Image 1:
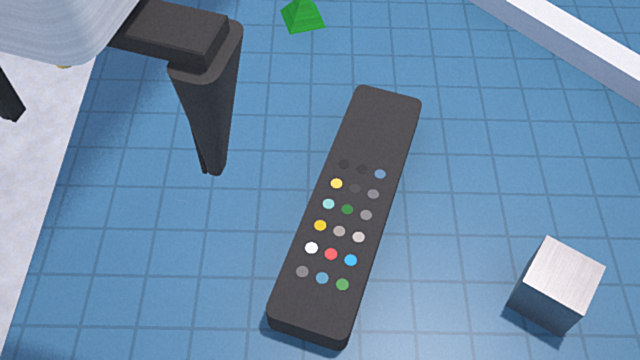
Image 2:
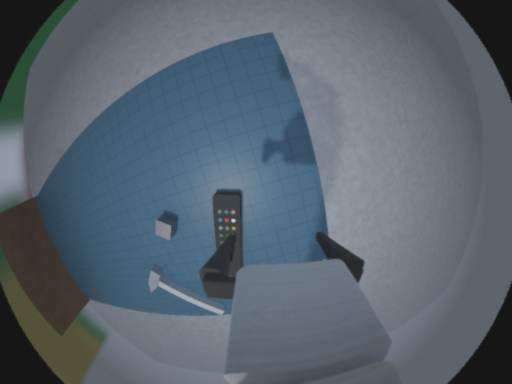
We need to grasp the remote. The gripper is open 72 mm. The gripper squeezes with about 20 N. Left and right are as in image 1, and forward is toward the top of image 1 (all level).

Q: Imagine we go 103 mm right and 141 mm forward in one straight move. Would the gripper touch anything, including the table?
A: No
